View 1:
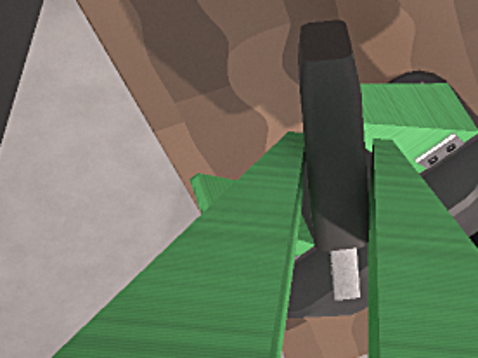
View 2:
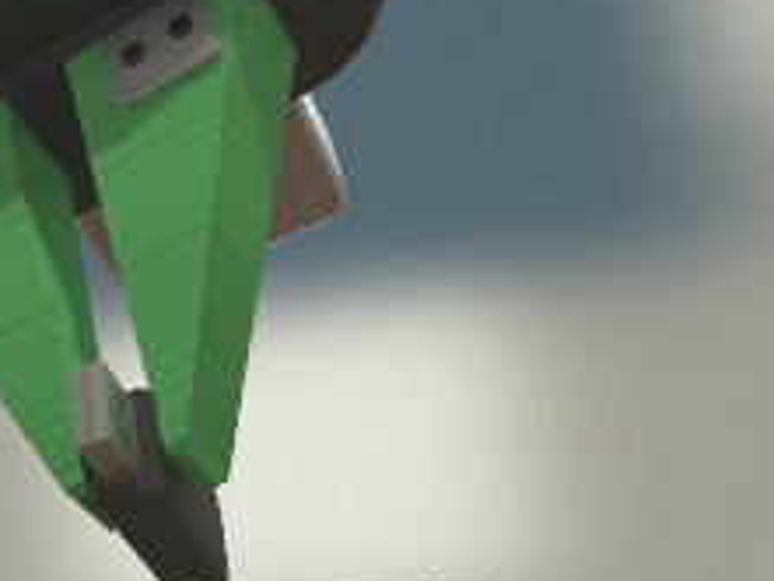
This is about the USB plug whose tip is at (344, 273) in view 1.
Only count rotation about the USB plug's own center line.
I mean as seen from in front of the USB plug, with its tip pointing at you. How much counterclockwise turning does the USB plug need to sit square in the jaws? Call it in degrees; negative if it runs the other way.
+7
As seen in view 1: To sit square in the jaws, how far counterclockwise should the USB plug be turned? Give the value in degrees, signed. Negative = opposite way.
-7
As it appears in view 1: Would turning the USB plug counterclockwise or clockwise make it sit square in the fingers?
clockwise
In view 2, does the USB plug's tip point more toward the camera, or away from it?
toward
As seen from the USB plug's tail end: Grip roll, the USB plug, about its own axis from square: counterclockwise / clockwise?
counterclockwise
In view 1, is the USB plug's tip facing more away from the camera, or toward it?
away
